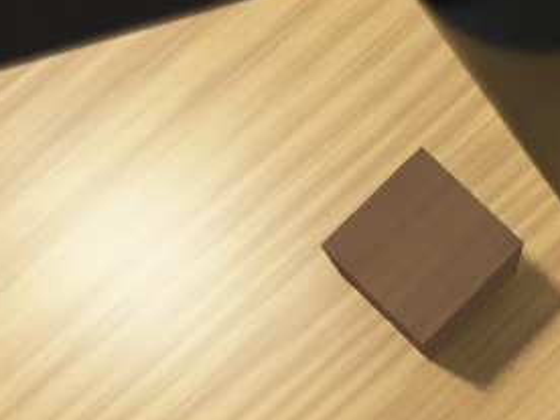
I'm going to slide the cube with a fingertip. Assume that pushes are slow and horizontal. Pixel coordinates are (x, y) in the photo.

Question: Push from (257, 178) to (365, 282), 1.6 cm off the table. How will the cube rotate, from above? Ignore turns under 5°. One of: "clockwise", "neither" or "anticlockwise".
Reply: anticlockwise
